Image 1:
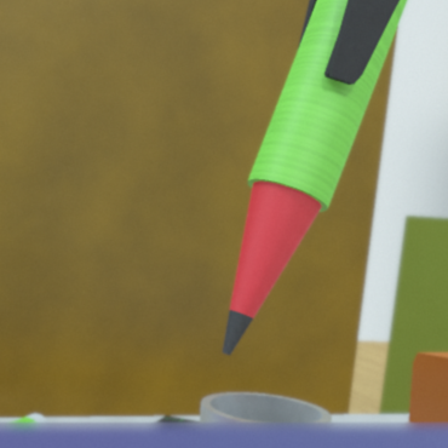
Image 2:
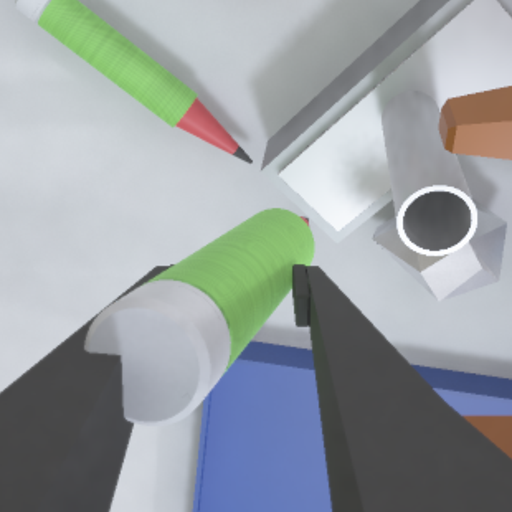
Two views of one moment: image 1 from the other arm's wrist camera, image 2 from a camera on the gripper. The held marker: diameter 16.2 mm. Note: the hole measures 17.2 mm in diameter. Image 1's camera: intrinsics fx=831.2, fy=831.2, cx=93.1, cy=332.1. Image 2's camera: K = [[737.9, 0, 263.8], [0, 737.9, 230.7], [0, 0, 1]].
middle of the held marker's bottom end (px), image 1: (226, 353)
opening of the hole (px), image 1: (265, 408)
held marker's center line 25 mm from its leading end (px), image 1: (272, 234)
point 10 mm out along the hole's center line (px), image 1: (272, 345)
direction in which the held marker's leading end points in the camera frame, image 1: [-0.36, 0.93, 0.00]
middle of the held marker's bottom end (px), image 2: (305, 220)
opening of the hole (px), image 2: (437, 221)
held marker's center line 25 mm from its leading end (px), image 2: (284, 238)
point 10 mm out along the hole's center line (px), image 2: (441, 240)
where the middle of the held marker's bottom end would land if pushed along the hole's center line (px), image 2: (305, 217)
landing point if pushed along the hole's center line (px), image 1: (225, 363)
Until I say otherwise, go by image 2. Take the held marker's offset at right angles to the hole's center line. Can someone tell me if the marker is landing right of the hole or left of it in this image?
It's landing left of it.
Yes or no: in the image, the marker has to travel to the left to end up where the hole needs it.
No
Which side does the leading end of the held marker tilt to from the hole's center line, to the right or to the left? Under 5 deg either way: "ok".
right
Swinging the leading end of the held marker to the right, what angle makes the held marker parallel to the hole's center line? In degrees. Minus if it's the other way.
-6
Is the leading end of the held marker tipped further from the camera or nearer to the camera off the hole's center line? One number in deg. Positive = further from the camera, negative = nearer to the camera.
19
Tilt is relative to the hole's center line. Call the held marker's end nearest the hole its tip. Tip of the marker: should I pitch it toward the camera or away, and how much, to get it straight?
Toward, 19°
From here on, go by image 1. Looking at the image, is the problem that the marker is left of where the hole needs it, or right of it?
It's left of it.
